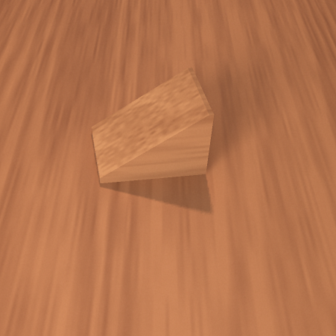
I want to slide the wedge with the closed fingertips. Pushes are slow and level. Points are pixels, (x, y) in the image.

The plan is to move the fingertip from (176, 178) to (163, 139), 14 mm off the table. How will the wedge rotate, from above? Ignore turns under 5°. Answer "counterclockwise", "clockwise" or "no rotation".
no rotation

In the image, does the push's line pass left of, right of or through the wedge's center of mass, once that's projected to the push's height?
Through it

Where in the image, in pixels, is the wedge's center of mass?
(161, 131)

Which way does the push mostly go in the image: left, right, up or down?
up
